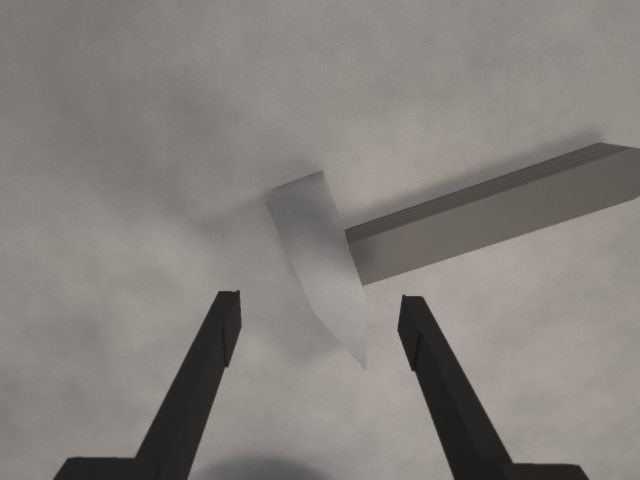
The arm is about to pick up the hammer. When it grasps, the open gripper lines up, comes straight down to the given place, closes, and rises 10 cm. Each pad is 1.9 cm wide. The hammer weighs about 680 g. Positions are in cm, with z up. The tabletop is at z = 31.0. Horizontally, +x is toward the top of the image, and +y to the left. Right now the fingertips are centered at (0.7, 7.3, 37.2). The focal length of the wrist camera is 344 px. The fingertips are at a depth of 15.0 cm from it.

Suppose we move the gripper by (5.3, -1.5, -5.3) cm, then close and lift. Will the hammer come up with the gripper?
No.
